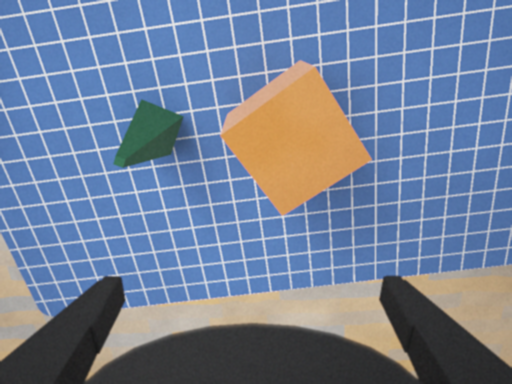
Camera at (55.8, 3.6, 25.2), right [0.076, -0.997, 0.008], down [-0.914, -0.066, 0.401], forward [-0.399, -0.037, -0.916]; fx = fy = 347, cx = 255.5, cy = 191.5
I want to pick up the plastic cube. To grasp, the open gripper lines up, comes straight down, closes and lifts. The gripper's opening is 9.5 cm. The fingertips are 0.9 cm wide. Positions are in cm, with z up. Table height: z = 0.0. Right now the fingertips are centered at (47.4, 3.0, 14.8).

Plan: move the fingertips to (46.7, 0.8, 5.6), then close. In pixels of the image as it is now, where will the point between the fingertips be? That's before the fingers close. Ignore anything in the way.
(288, 204)

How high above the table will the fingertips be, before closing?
5.6 cm

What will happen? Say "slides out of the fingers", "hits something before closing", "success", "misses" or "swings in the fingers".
slides out of the fingers

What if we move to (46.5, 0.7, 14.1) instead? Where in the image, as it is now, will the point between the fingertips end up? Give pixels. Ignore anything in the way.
(307, 299)

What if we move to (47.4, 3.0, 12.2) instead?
(254, 249)

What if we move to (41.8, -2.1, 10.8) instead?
(340, 328)

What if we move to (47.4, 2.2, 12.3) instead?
(273, 251)
